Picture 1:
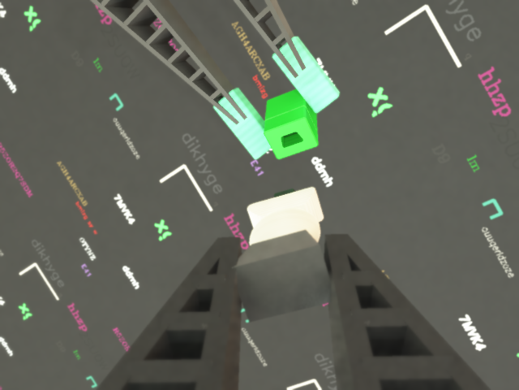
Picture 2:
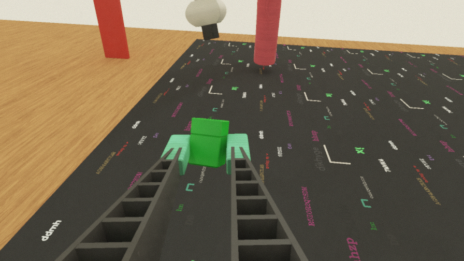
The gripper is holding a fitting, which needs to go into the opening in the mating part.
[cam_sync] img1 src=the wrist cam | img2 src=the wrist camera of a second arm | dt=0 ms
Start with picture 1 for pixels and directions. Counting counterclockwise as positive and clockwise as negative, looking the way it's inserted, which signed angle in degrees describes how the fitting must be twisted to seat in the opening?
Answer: 6.3°

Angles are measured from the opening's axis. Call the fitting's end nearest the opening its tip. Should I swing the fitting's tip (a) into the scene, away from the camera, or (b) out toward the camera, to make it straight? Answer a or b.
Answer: b

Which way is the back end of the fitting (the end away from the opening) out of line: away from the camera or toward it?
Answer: Toward it

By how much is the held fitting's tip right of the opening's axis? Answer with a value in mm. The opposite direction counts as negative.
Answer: -1.2

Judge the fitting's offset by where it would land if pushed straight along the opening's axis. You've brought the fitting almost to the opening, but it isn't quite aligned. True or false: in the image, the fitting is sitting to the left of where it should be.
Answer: True

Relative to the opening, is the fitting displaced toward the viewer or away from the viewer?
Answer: Toward the viewer
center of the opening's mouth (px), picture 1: (291, 139)
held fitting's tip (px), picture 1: (285, 198)
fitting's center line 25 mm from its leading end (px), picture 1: (284, 230)
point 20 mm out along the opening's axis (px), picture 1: (290, 173)
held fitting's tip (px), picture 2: (210, 39)
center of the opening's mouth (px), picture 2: (211, 119)
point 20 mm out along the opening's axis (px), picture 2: (214, 81)
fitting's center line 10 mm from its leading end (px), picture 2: (206, 17)
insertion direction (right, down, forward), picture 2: [-0.09, 0.99, 0.05]
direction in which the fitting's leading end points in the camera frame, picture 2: [0.17, 0.92, 0.34]
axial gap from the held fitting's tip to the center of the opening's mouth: 39.7 mm
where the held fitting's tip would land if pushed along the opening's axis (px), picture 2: (203, 118)
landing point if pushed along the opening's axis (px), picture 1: (288, 124)

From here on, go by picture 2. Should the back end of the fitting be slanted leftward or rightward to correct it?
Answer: It should be slanted rightward.

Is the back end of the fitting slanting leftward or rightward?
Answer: It slants leftward.
